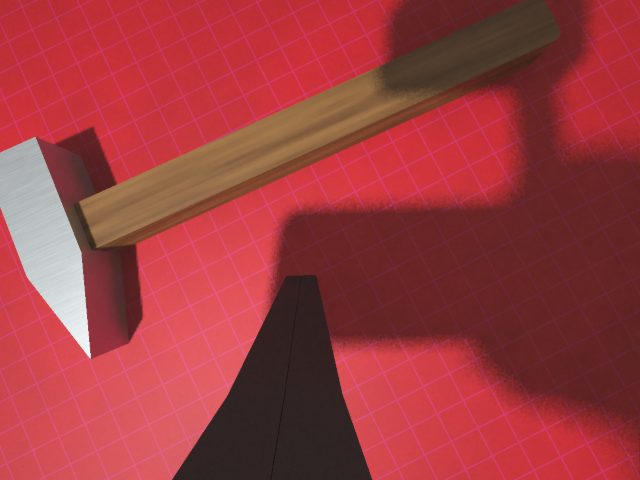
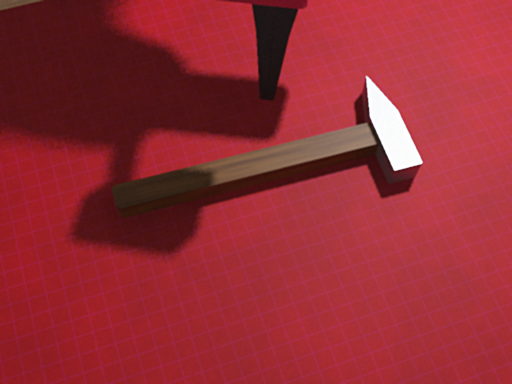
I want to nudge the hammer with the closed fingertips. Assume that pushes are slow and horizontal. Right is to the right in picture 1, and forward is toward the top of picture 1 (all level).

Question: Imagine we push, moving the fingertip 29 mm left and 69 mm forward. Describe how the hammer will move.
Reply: It slides, and turns counterclockwise by about 25° (seen from above).
